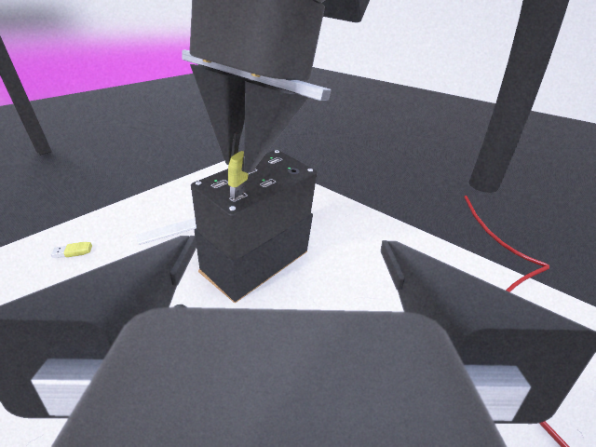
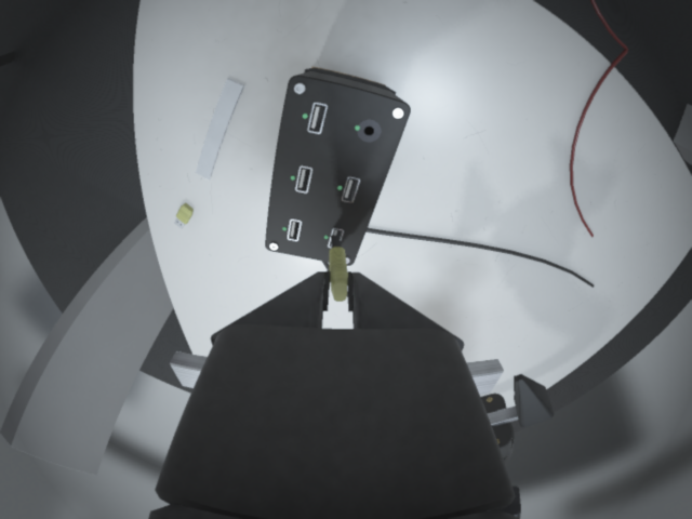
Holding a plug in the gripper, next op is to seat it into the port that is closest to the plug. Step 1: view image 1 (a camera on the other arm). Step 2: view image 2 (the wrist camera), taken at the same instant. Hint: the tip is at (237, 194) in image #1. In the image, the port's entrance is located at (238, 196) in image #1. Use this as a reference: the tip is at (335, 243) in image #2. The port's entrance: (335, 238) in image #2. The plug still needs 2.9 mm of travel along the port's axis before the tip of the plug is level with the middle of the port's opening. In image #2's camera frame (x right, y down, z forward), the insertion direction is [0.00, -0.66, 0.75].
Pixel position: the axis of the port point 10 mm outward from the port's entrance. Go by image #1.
(238, 185)
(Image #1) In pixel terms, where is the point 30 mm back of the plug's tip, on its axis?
(239, 160)
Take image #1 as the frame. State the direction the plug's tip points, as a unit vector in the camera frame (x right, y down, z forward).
[-0.16, 0.71, 0.69]
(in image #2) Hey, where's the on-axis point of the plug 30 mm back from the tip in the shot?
(339, 286)
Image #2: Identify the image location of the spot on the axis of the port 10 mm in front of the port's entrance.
(335, 250)
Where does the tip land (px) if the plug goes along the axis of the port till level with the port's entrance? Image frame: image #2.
(335, 240)
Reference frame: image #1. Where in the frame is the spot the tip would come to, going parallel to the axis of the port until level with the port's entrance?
(237, 197)
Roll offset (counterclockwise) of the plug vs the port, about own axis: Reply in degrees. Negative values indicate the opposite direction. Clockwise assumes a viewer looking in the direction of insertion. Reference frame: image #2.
13
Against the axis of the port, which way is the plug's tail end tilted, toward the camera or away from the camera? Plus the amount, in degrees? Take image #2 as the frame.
away, 2°
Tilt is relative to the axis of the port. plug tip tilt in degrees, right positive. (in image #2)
-6
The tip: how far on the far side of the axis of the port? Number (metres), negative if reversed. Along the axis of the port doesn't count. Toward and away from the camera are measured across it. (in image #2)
0.0009
